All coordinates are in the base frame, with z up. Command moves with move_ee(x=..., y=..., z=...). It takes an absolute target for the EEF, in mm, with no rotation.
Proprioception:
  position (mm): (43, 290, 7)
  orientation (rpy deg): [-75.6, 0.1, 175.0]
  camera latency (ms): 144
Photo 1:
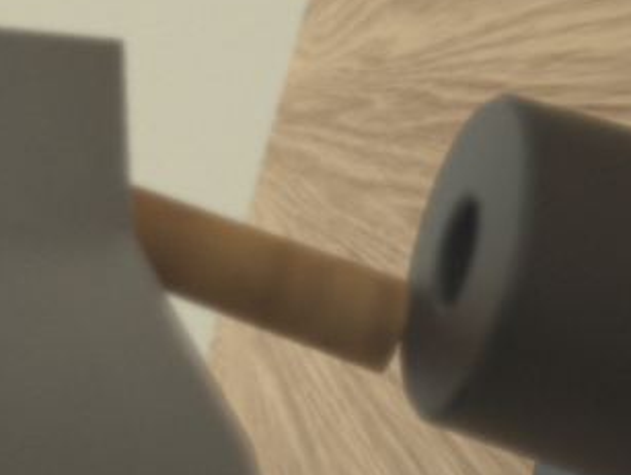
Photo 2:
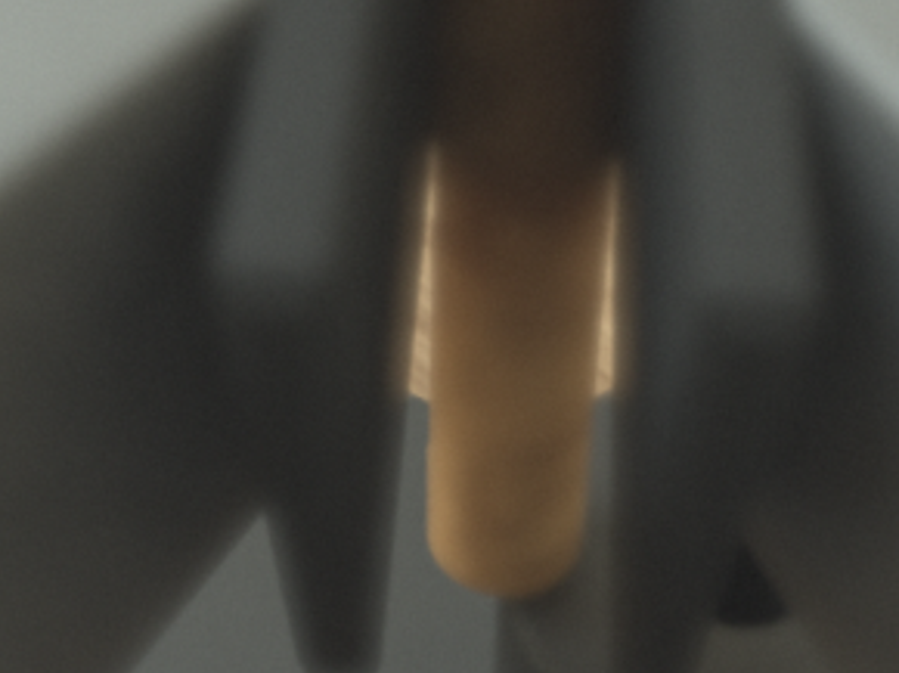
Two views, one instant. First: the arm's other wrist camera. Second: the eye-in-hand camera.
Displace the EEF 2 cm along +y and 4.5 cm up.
move_ee(x=43, y=310, z=52)
